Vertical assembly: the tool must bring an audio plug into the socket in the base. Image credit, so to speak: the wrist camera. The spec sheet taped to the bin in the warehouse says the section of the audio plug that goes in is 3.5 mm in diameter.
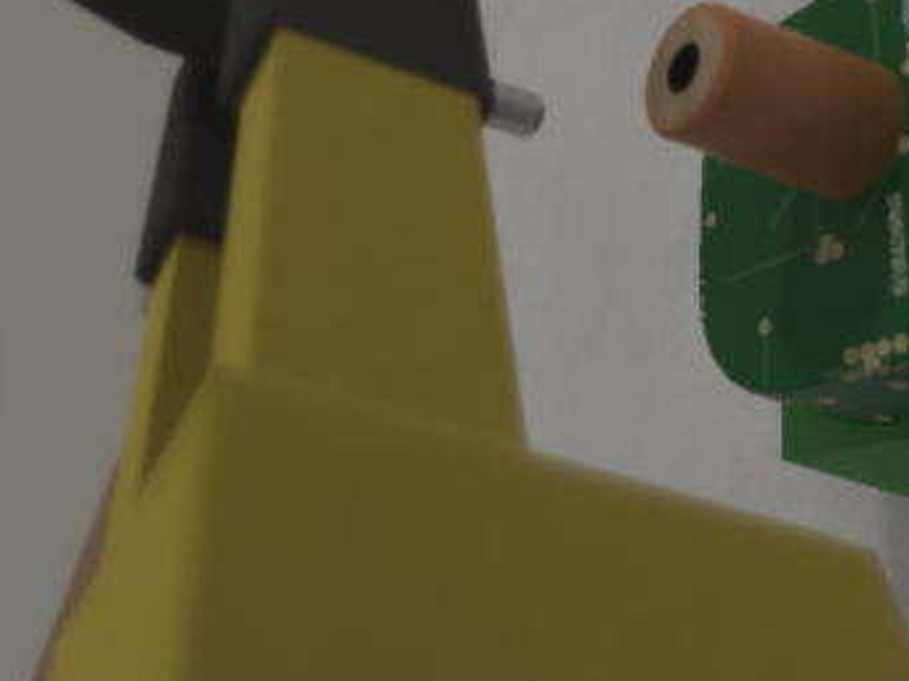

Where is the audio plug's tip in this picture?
[537, 119]
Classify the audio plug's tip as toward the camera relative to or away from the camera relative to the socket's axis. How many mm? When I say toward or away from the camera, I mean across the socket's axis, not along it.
Away, 3 mm
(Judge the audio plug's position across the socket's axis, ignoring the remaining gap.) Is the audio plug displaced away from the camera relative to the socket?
Yes
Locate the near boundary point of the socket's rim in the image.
[697, 71]
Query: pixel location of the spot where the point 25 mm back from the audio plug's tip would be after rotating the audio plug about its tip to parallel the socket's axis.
[221, 7]
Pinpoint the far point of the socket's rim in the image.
[670, 64]
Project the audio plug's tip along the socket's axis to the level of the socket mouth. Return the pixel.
[632, 152]
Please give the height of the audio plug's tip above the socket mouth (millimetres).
8 mm
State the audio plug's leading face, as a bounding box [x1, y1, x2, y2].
[531, 103, 544, 134]
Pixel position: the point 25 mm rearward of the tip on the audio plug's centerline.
[218, 9]
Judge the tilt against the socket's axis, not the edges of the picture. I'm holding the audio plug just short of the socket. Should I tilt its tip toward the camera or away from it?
Away from the camera.
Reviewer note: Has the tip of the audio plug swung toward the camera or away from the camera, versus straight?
The tip has swung 7° toward the camera.
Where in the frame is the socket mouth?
[683, 67]
